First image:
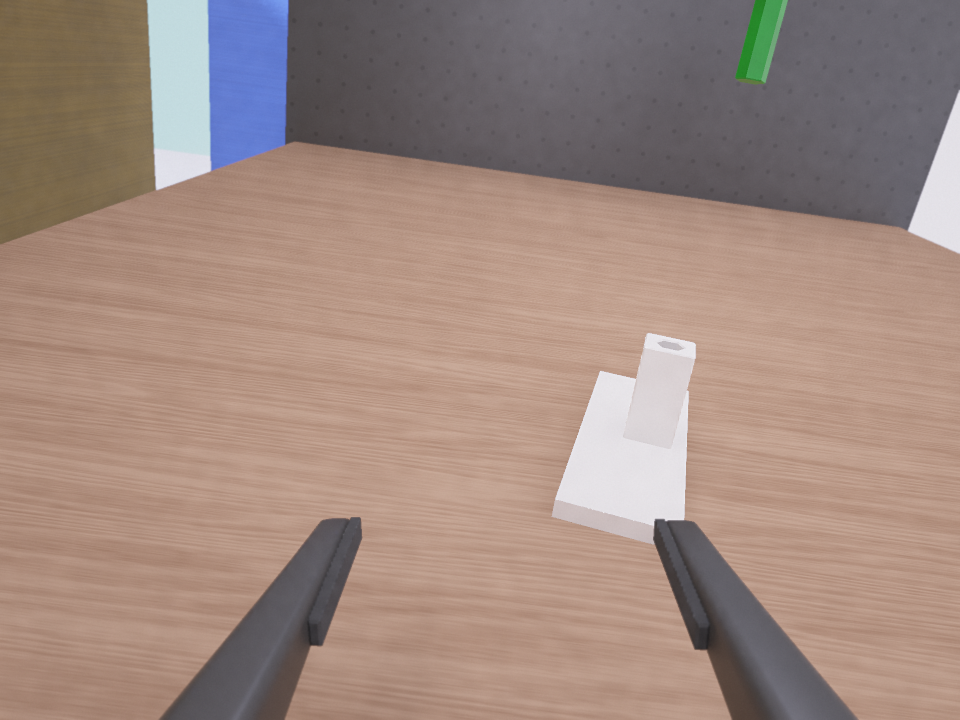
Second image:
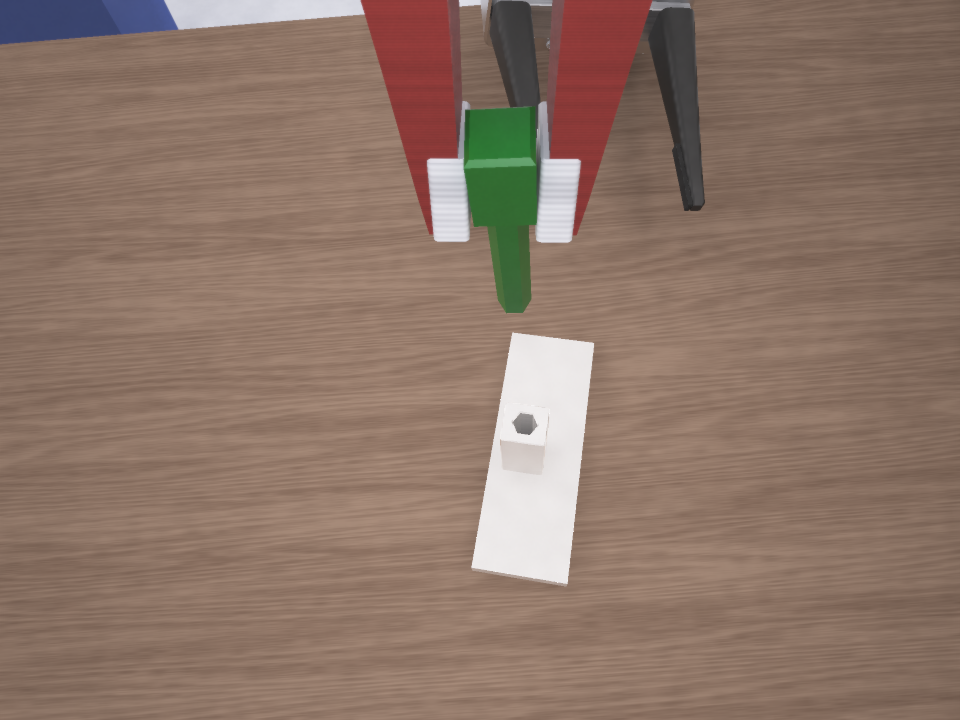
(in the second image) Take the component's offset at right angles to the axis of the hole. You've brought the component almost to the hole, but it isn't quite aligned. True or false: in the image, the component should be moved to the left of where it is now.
False
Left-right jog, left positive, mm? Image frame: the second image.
-4 mm
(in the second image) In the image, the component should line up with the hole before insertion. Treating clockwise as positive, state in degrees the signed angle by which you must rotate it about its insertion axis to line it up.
+9°
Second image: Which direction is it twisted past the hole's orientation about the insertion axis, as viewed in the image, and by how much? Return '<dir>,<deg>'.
counterclockwise,9
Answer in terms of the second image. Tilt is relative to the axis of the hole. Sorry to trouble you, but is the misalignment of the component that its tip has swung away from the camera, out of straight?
Yes
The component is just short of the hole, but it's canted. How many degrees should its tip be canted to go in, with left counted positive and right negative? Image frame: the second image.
+2°
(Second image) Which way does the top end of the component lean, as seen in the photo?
Left
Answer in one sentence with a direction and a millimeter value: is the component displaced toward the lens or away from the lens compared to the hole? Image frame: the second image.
It is displaced 1 mm away from the lens.
